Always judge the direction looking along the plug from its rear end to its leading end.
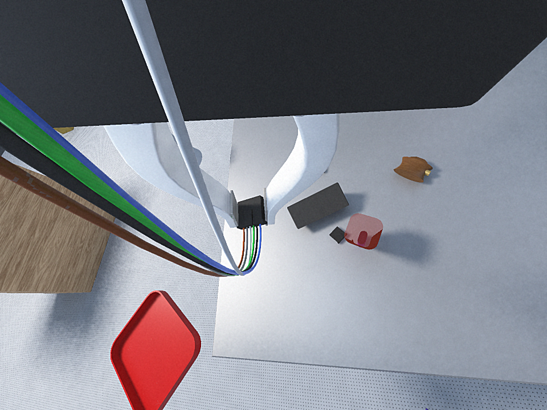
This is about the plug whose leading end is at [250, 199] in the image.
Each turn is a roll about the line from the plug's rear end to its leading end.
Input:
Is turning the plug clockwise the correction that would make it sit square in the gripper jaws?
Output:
Yes
